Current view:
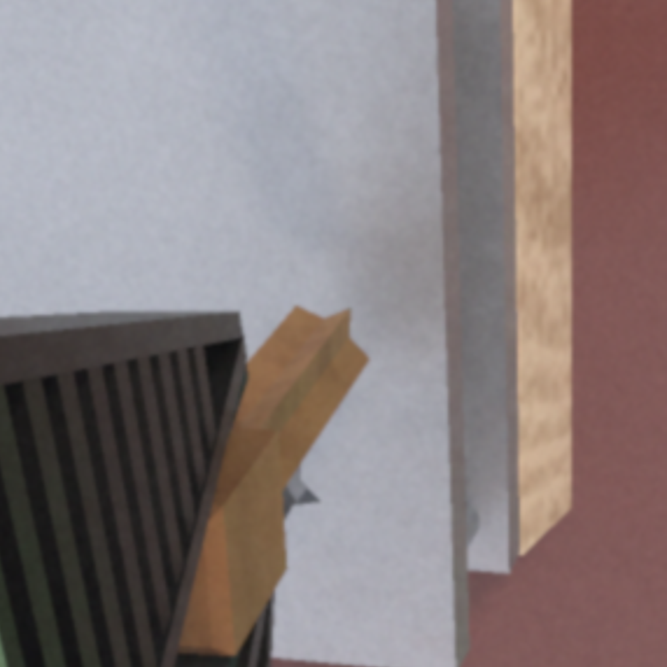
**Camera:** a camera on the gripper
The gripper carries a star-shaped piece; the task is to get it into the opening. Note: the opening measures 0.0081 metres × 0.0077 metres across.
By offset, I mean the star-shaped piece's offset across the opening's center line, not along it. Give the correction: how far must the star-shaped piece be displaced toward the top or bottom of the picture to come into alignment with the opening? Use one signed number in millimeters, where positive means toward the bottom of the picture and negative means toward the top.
+16 mm
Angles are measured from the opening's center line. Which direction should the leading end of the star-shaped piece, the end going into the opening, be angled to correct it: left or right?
right
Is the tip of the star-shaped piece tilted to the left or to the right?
The tip is tilted to the left.
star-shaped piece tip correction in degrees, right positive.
5
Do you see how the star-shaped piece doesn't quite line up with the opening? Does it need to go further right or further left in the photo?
It needs to go further left.
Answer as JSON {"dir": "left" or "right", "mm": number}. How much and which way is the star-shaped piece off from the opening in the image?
{"dir": "right", "mm": 8}
